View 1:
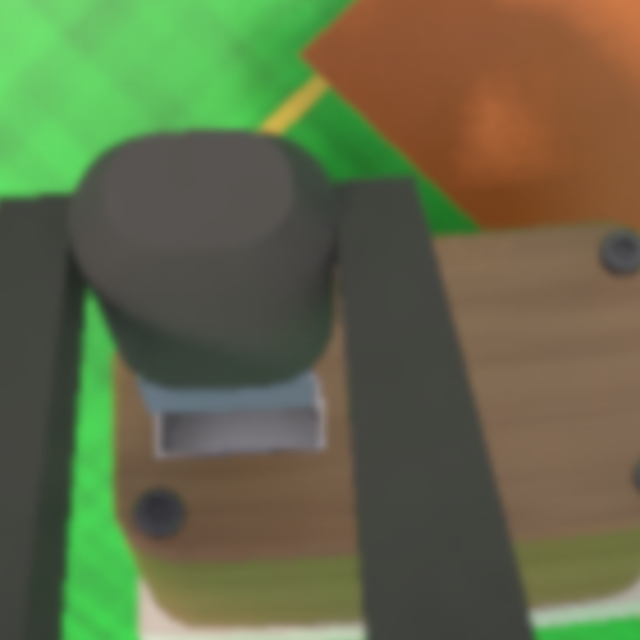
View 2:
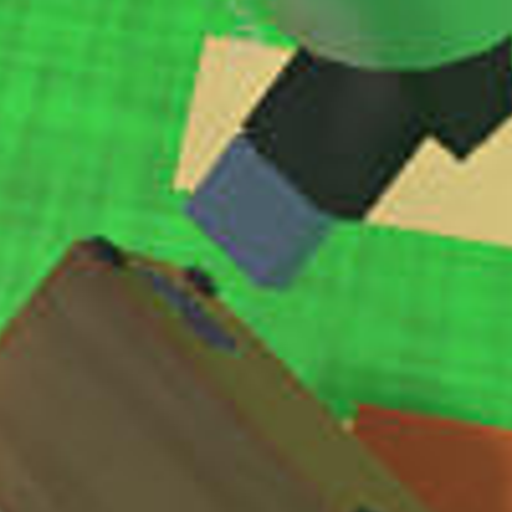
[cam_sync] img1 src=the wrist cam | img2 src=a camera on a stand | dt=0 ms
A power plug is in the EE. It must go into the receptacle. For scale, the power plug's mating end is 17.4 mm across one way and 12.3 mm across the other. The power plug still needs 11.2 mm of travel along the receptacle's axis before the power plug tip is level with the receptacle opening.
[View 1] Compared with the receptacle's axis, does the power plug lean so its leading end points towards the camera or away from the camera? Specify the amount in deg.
7° away
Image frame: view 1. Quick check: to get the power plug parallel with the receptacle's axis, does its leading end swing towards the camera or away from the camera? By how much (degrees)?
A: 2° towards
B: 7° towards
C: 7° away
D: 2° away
B
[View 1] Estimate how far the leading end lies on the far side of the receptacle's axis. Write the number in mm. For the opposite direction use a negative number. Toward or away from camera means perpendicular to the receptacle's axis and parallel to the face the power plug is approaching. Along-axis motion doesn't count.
0.8
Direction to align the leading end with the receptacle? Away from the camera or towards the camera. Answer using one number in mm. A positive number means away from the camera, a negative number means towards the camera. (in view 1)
-0.8
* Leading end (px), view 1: (229, 356)
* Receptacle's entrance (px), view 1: (239, 399)
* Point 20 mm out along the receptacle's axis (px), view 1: (227, 330)
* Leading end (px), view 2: (241, 251)
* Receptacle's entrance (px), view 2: (191, 311)
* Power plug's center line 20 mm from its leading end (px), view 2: (325, 141)
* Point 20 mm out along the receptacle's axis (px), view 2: (280, 204)
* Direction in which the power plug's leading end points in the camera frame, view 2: [-0.57, 0.77, 0.28]
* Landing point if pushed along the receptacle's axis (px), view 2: (192, 310)
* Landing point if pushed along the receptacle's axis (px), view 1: (236, 393)
